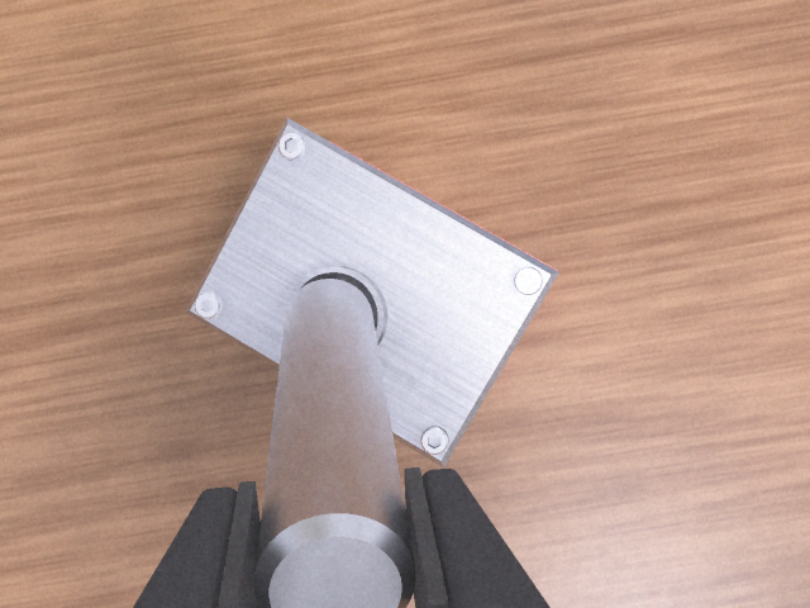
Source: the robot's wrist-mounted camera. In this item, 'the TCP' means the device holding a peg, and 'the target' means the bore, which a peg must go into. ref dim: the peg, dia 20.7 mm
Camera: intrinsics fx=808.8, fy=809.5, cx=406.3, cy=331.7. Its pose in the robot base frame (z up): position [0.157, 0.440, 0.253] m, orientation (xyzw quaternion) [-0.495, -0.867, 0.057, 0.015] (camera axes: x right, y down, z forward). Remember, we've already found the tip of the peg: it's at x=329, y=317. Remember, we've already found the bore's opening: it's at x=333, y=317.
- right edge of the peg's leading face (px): x=364, y=314

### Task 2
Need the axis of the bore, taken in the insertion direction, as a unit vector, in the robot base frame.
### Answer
[-0.22, 0.00, -0.98]
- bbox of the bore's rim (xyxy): [290, 272, 377, 361]

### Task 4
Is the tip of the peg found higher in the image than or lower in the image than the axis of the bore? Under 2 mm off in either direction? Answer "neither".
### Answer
neither

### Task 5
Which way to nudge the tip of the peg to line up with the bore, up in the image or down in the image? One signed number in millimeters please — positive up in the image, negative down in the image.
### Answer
-0.2
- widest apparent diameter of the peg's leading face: 70 px
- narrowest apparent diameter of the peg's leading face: 65 px
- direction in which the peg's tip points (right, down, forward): [-0.10, -0.37, 0.92]
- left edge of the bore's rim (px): x=290, y=316
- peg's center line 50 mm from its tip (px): x=331, y=413

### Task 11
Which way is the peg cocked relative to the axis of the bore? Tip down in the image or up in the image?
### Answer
up

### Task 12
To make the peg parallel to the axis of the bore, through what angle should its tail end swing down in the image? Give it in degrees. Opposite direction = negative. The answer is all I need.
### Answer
-17

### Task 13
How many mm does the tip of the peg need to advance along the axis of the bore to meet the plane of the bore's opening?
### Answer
Can't tell exactly from nearly end-on: roughly 2 to 22 mm. A side view would settle it.
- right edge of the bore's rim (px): x=377, y=317
